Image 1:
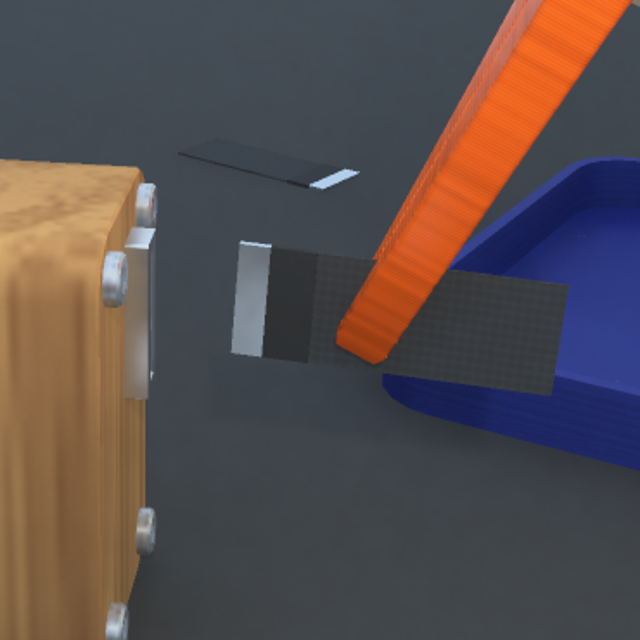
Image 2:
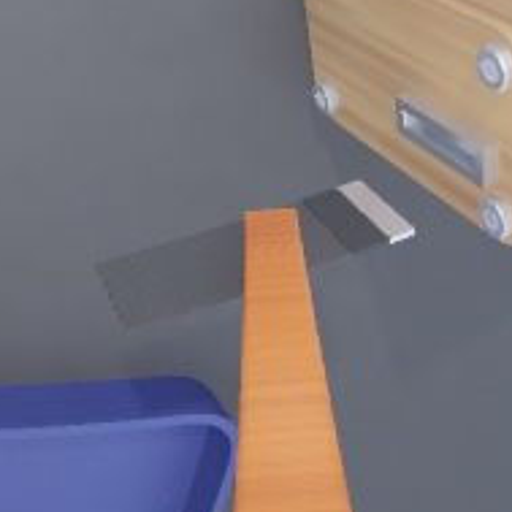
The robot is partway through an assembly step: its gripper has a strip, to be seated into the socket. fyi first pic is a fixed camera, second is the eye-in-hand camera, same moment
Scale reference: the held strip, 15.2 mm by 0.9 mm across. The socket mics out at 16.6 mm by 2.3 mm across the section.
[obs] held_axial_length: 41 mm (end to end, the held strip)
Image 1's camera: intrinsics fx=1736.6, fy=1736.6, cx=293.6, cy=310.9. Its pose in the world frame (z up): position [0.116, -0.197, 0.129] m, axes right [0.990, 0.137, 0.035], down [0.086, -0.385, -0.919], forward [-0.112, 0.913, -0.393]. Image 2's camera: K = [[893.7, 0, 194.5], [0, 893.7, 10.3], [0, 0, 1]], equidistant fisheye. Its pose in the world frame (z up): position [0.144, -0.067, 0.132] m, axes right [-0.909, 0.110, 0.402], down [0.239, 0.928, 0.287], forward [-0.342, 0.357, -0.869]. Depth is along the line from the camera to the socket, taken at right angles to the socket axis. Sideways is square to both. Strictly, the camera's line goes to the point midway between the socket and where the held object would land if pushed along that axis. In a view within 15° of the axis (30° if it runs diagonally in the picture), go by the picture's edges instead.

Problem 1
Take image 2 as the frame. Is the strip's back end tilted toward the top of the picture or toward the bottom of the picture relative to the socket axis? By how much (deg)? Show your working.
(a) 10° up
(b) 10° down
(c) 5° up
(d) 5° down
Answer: Leading end at [386, 205]
30 mm back along its center line: [191, 271]
If it were straight, that would be at [198, 289]
The difference has a component of 18.9 px toward the top of the picture
At about 7.43 px/mm, that's 18.9 / 7.43 = 2.5 mm
Its back end leans asin(2.5 / 30) = 5° that way, so its leading end points toward the bottom of the picture
So: c
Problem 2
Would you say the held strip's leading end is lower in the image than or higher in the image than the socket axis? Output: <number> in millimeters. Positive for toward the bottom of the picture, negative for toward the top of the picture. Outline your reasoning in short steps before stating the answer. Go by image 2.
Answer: Leading end at [386, 205], socket at [437, 141]
Gap along the axis ≈ 9.8 mm
Pushed straight in, it lands at [439, 179]
Its miss has a component of 36.0 px toward the bottom of the picture
Scale that way ≈ 6.76 px/mm
Offset = 36.0 / 6.76 = 5.3 mm
So: 5.3
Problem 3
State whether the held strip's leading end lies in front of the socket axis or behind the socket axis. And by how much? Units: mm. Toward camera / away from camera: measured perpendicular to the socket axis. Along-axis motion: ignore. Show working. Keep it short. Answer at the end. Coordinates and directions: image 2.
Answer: Image 2: leading end at [386, 205], socket at [437, 141]
Image 1: leading end at [235, 297], socket at [152, 314]
Let g be the gap along the axis, d the offset away from image 2's camera, and s the offset downward in image 2
s ≈ 5.3 mm
In image 2 it looks 10.6 mm out along the axis: 0.87 g + 0.5 d - 0.01 s = 10.6
In image 1 it looks 10.6 mm out along the axis: 0.99 g + 0.12 d + 0.06 s = 10.6
Solving: g = 9.9 mm, d = 4.1 mm
So: 4.1 mm behind
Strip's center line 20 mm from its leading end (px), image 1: [390, 318]
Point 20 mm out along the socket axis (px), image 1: [311, 324]
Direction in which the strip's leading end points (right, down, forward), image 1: [-0.99, -0.13, 0.10]
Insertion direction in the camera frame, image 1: [-1.00, -0.06, 0.05]
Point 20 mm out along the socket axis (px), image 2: [320, 193]
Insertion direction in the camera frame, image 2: [0.90, -0.30, 0.32]
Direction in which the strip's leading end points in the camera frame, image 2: [0.93, -0.22, 0.30]
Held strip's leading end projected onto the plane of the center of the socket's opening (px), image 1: [159, 293]
